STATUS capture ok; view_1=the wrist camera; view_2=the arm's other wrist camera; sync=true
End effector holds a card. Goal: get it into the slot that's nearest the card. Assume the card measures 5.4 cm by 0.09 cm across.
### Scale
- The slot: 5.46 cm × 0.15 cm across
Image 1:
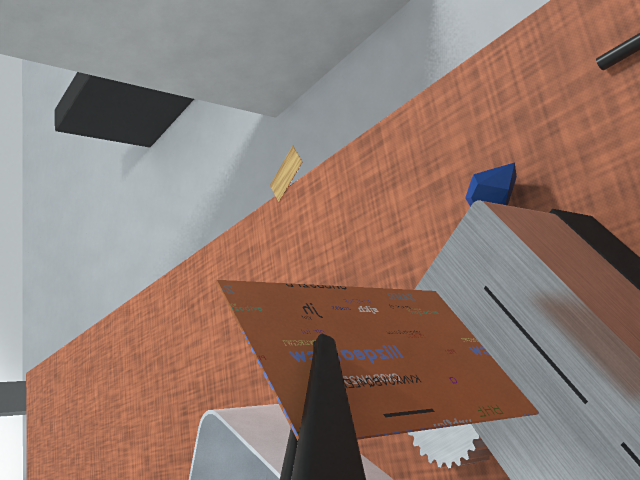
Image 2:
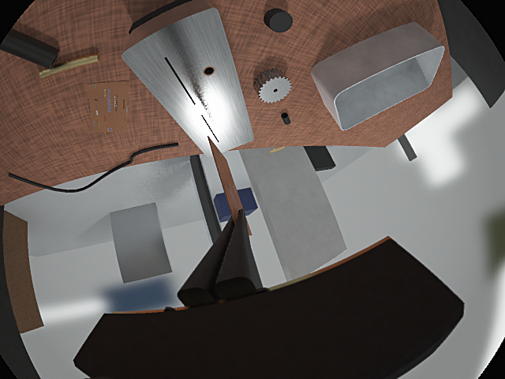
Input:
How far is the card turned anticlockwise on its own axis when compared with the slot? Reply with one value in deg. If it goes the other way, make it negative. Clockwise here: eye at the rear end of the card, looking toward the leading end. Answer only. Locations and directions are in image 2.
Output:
2

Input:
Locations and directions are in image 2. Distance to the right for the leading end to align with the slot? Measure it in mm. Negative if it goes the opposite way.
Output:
-0.9

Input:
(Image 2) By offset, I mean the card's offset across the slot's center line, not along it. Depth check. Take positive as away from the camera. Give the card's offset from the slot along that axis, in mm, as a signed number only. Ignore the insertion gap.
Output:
-1.6

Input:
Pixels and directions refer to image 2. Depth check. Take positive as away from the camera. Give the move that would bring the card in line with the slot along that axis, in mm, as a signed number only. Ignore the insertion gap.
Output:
+1.6

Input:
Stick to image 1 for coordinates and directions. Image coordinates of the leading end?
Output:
(482, 347)

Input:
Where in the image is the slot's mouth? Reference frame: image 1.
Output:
(531, 340)

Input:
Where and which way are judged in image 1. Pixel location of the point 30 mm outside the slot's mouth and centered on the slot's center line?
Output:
(475, 341)

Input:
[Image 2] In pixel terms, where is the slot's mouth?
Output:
(211, 130)

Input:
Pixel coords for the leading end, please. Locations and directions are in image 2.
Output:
(218, 149)

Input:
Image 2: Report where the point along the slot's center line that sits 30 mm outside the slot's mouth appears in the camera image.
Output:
(218, 152)

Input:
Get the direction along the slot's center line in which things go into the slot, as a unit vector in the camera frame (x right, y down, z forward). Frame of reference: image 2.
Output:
[-0.33, -0.91, 0.24]

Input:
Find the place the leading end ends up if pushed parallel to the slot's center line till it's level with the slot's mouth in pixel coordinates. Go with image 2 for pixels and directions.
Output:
(211, 128)

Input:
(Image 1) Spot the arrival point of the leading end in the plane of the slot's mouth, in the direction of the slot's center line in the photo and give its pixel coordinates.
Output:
(532, 345)

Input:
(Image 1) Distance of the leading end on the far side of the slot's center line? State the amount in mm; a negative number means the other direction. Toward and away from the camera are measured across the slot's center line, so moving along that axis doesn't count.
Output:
-0.1

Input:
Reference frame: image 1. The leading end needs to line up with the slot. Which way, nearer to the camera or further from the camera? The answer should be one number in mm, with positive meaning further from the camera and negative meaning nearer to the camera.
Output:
0.1

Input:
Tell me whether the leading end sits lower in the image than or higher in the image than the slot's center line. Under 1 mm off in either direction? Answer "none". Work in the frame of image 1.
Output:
Lower

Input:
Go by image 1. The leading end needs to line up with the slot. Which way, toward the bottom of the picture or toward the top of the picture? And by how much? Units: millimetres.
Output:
1.8 mm up
